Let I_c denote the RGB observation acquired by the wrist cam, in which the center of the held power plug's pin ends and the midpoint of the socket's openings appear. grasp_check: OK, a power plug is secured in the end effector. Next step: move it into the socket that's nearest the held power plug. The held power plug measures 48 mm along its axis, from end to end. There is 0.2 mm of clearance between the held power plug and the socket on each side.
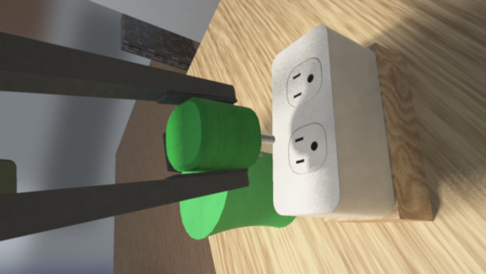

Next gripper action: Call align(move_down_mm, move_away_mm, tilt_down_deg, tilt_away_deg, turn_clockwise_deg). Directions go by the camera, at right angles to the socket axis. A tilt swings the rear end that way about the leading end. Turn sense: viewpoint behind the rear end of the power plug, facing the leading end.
align(-1.6, -4.3, -5, 9, 0)
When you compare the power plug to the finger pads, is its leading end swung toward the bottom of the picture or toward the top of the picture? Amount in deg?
down, 4 deg
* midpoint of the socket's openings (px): (306, 148)
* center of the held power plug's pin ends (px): (264, 142)
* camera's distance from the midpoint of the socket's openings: 16.8 cm
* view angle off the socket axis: 47 deg
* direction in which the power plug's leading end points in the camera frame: [0.76, 0.08, 0.65]
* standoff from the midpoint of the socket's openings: 25.3 mm
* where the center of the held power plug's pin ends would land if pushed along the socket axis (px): (300, 150)
